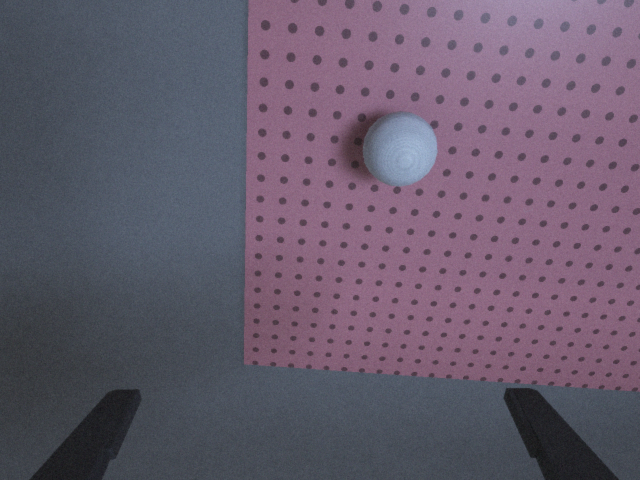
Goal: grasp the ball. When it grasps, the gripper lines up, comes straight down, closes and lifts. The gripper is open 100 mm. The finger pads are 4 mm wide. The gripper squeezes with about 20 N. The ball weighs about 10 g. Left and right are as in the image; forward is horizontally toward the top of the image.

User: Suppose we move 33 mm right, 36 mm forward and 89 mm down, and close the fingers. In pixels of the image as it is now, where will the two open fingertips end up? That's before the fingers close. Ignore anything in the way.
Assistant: [279, 160] and [521, 159]

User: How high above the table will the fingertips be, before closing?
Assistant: 27 mm

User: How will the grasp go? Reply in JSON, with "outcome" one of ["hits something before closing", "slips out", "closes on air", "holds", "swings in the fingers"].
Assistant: {"outcome": "slips out"}
